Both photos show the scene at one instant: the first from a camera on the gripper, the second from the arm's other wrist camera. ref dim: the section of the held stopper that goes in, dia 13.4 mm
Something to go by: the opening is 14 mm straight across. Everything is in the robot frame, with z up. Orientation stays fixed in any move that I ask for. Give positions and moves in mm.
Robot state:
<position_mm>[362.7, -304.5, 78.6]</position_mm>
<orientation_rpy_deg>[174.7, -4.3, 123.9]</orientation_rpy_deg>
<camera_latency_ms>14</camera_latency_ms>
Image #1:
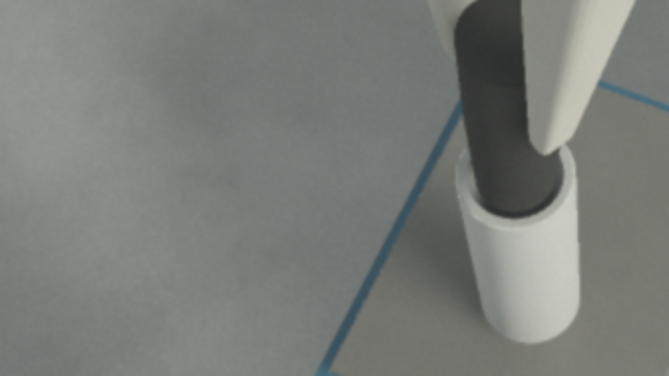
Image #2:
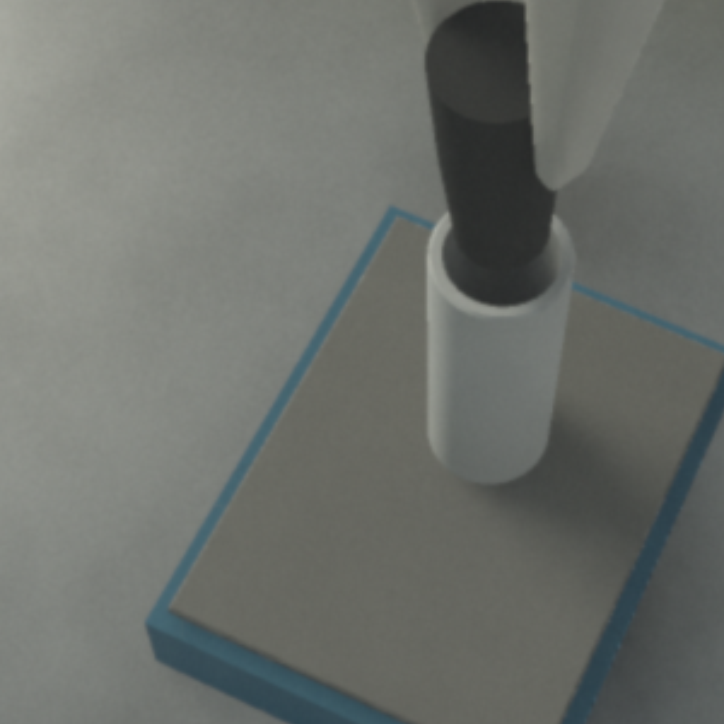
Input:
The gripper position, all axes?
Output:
[362.7, -304.5, 78.6]

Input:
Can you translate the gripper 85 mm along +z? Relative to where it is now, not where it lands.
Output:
[0.0, 0.0, 85.0]

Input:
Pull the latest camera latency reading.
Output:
14 ms
